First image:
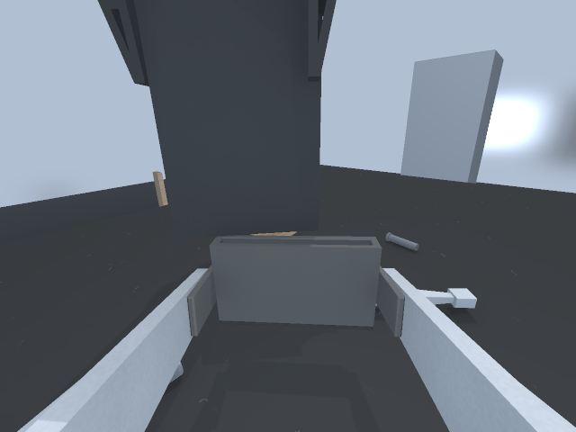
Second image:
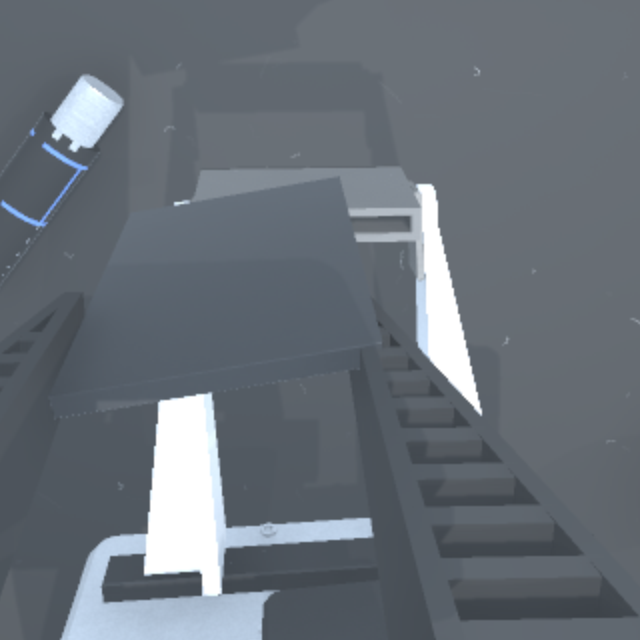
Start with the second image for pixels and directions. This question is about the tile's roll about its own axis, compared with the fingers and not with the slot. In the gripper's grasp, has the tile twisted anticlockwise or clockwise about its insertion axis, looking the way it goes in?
Anticlockwise

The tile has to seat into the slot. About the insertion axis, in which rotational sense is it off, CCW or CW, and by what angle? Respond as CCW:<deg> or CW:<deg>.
CCW:10

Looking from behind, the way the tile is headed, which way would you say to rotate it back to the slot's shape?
Clockwise.

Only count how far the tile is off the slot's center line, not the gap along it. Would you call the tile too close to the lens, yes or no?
Yes

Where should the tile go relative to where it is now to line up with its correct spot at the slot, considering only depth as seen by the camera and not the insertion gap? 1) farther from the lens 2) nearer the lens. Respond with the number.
1

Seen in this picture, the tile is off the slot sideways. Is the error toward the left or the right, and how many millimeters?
Toward the left, 16 mm

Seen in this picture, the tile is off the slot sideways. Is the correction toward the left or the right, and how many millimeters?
Toward the right, 16 mm
